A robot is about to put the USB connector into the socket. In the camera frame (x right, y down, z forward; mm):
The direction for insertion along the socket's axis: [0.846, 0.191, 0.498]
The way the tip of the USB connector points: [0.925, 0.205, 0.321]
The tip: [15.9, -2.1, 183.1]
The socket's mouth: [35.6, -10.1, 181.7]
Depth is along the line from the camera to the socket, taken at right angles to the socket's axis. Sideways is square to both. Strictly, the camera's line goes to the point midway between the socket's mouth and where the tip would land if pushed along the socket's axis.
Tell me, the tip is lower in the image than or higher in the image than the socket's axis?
Lower
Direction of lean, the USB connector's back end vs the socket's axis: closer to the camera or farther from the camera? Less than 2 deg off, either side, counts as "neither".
Farther
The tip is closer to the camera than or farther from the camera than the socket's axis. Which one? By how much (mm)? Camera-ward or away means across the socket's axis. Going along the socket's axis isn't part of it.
9 mm farther
